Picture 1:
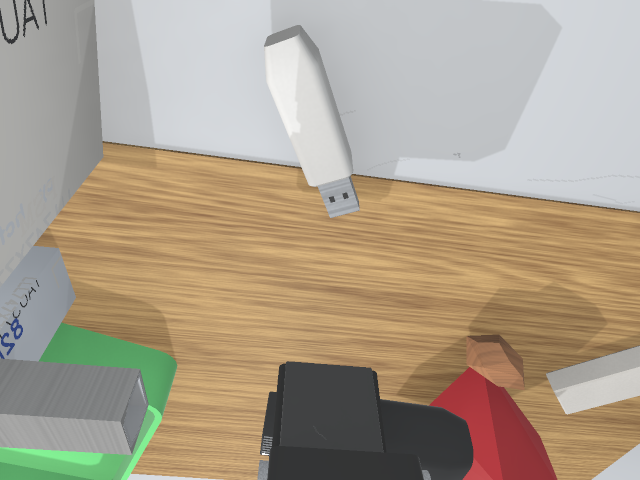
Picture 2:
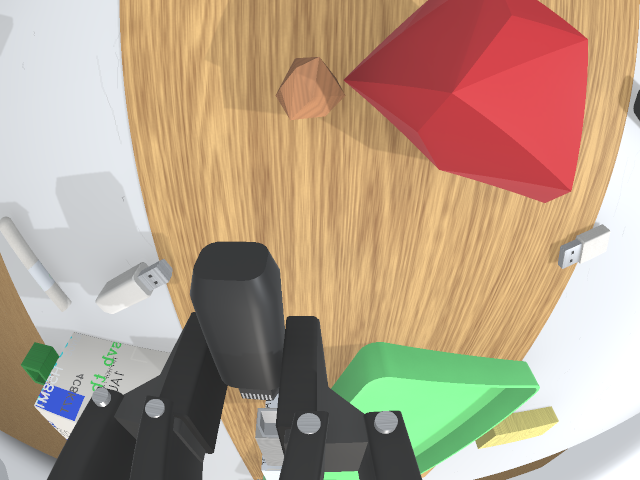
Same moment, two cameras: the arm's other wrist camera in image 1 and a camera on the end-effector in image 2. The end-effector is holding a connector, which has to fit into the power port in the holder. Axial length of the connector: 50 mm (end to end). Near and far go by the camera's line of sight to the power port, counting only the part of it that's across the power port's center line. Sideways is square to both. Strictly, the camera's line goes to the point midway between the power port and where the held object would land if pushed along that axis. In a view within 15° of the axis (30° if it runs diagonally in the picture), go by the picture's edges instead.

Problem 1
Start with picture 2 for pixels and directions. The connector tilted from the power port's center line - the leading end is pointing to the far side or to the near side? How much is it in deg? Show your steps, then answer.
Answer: Leading end at (259, 385)
50 mm back along its center line: (231, 260)
If it were straight, that would be at (229, 252)
The difference has a component of 8.2 px to the near side
At about 2.72 px/mm, that's 8.2 / 2.72 = 3.0 mm
Its back end leans asin(3.0 / 50) = 3° that way, so its leading end points to the far side
Final answer: 3 deg to the far side
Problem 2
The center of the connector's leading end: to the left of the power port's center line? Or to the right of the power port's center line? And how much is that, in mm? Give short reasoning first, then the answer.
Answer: Leading end at (259, 385), power port at (277, 422)
Gap along the axis ≈ 32.4 mm
Pushed straight in, it lands at (271, 428)
Its miss has a component of 7.5 px left
Scale that way ≈ 2.55 px/mm
Offset = 7.5 / 2.55 = 2.9 mm
Final answer: 2.9 mm left
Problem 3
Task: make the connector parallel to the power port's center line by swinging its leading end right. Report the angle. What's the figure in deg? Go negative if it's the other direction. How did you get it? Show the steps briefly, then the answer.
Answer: Leading end at (259, 385)
50 mm back along its center line: (231, 260)
If it were straight, that would be at (229, 252)
The difference has a component of 0.4 px right
At about 4.85 px/mm, that's 0.4 / 4.85 = 0.1 mm
Its back end leans asin(0.1 / 50) = 0° that way
Final answer: 0
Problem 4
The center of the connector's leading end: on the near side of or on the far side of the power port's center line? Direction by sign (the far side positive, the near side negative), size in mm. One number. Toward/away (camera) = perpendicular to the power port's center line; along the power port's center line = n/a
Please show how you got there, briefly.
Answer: Picture 2: leading end at (259, 385), power port at (277, 422)
Picture 1: leading end at (264, 424), power port at (136, 412)
Let g be the gap along the axis, d the offset away from picture 2's camera, and s the offset to the right in picture 2
s ≈ -2.9 mm
In picture 2 it looks 12.8 mm out along the axis: 0.44 g + 0.9 d + 0.02 s = 12.8
In picture 1 it looks 30.4 mm out along the axis: 0.96 g + 0.06 d + 0.26 s = 30.4
Solving: g = 32.6 mm, d = -1.6 mm
Final answer: -1.6
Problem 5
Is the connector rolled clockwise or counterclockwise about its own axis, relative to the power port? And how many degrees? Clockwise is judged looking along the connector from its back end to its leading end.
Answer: 2 deg clockwise
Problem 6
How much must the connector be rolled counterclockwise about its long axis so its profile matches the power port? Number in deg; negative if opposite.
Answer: +2
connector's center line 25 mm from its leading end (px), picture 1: (362, 437)
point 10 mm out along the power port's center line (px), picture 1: (176, 414)
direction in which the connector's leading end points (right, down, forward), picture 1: [-0.99, -0.15, -0.04]
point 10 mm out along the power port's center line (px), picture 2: (275, 411)
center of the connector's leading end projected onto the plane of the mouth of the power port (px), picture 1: (131, 416)
